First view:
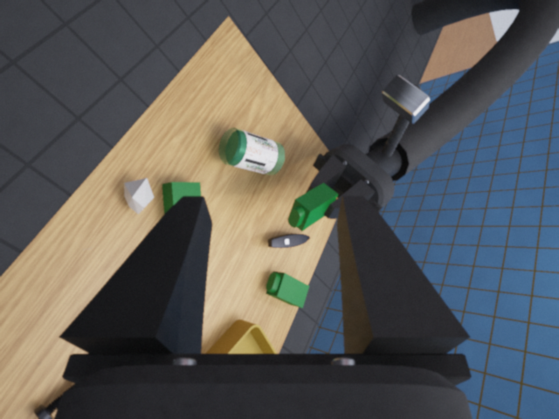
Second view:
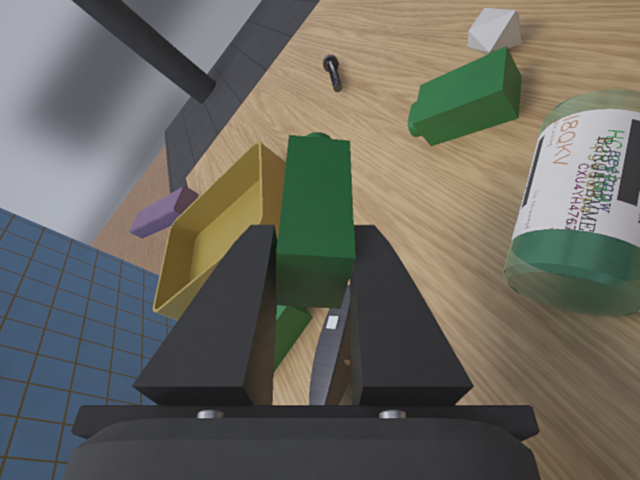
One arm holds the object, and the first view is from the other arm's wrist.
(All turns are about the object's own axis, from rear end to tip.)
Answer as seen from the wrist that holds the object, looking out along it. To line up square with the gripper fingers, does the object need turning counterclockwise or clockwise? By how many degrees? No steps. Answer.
counterclockwise, 6 degrees
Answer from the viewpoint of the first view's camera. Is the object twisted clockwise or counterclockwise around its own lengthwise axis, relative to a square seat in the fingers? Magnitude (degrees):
counterclockwise, 6 degrees
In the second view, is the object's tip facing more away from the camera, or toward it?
away
